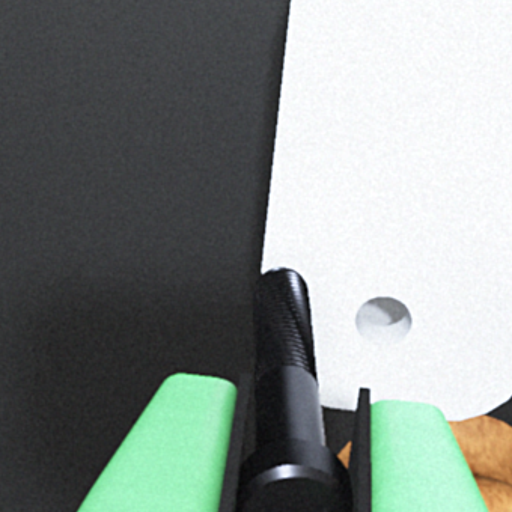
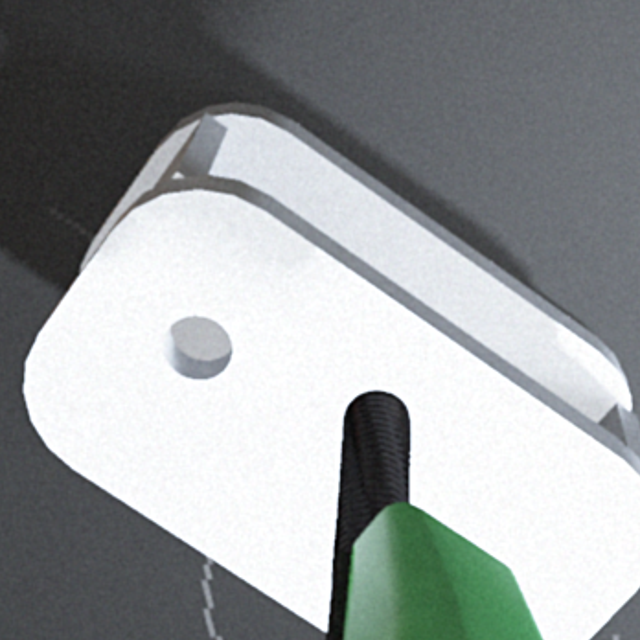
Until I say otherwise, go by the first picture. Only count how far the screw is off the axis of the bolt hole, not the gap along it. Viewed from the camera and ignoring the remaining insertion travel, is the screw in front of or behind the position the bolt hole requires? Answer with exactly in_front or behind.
in_front

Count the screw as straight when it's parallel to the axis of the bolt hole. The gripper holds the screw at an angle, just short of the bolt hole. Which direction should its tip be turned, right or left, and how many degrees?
Right, 4.6 degrees

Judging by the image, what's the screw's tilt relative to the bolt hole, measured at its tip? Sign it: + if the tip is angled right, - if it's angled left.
-4.6°

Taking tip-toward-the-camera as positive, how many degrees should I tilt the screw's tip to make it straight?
3.6 degrees

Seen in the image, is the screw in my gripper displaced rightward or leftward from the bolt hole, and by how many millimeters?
Leftward, 11.7 mm

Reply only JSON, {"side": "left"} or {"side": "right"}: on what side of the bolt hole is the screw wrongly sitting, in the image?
{"side": "left"}

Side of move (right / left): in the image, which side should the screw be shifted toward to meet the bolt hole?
Right
